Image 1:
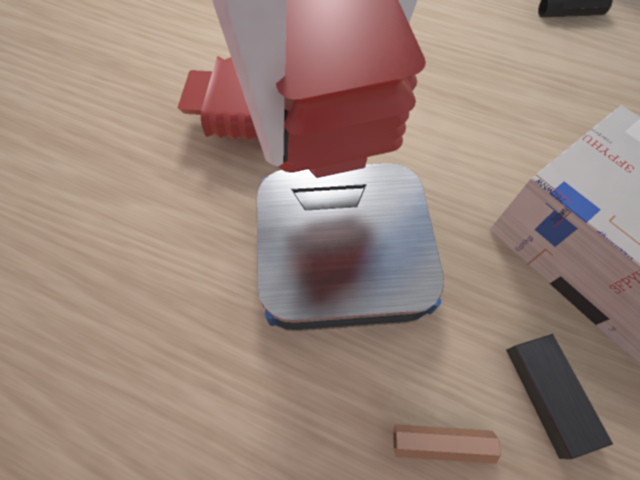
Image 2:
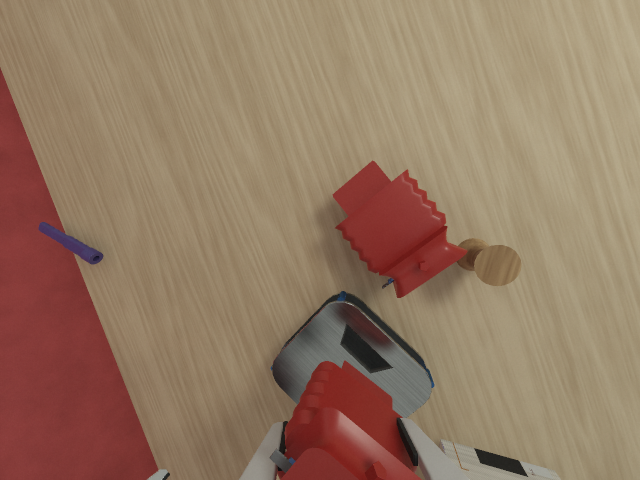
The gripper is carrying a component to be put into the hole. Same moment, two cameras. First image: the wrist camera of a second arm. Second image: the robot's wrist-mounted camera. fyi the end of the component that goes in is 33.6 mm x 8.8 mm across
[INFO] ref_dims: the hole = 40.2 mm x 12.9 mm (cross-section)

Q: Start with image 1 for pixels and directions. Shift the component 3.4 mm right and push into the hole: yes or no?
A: No. That move goes the wrong way. Swing the component's rear end 2° right and 3° away from the camera, pivoting on its tip. Turn it 8° clockwise, as seen from its rear end. Shift the component 3.4 mm left. Then push it straight in.
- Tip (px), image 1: (338, 166)
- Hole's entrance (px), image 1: (329, 197)
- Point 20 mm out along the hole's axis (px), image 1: (331, 176)
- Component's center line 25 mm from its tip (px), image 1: (338, 133)
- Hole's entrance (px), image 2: (362, 352)
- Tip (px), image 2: (363, 382)
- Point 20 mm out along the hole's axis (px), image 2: (360, 369)
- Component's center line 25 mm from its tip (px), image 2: (358, 415)
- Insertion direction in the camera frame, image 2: [0.21, -0.11, 0.97]
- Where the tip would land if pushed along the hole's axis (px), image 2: (365, 356)
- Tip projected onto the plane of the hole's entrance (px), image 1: (336, 197)
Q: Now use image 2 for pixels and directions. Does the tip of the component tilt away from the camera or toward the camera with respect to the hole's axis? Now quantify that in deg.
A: 0°
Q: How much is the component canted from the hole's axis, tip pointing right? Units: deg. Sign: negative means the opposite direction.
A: +4
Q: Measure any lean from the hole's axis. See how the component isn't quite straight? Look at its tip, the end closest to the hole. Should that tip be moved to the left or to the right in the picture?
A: Left
